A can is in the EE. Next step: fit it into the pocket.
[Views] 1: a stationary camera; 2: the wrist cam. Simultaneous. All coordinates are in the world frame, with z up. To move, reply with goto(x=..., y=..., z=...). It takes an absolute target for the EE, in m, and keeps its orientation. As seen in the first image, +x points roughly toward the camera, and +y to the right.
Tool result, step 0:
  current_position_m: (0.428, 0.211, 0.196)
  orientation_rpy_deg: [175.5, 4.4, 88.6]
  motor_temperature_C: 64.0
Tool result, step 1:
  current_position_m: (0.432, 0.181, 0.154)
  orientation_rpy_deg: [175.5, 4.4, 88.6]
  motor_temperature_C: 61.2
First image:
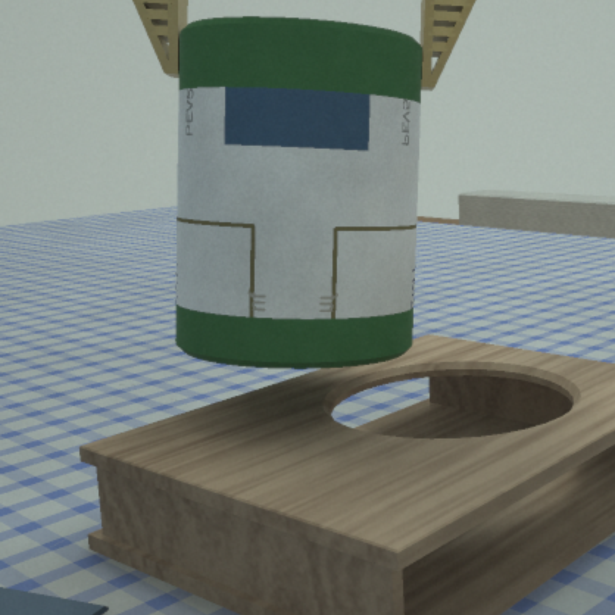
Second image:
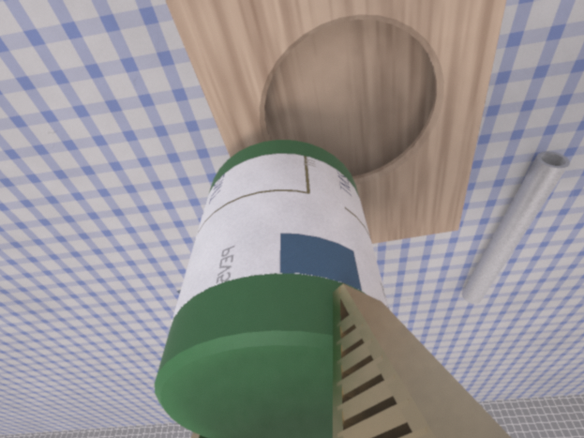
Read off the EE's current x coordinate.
0.432 m
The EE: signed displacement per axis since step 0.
(0.004, -0.030, -0.042)
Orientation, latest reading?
[175.5, 4.4, 88.6]
